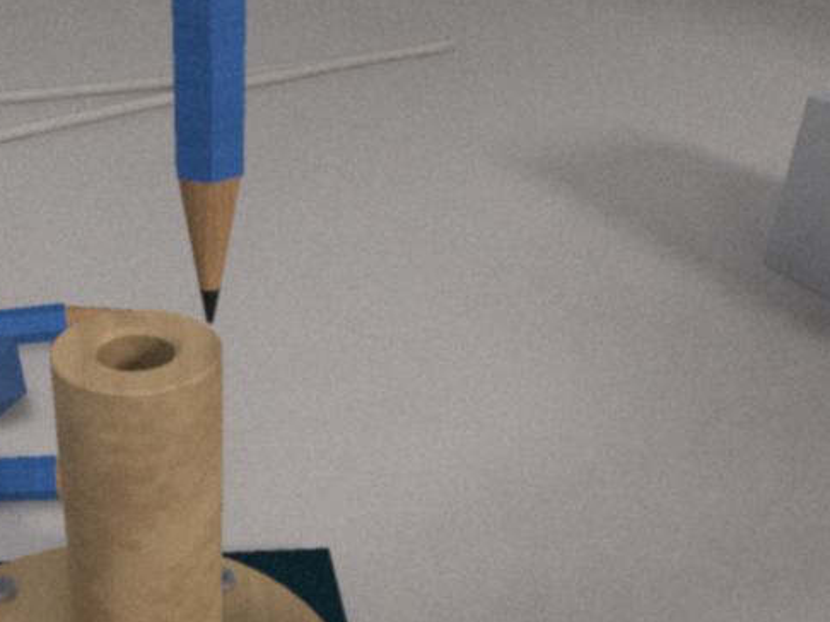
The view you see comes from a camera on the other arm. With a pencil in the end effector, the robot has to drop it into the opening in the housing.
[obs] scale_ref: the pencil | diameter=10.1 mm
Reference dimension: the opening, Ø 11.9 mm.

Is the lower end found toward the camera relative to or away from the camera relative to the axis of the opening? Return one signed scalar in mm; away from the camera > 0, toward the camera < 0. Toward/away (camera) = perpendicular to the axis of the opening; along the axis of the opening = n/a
-4
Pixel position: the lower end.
(210, 321)
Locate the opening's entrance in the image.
(135, 348)
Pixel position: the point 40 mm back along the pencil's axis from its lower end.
(208, 36)
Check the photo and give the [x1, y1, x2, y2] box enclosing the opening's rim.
[96, 329, 175, 367]
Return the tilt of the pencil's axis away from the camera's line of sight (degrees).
62°
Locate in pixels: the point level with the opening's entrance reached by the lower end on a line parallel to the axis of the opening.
(210, 360)
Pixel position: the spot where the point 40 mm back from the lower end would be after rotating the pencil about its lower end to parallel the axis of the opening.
(208, 36)
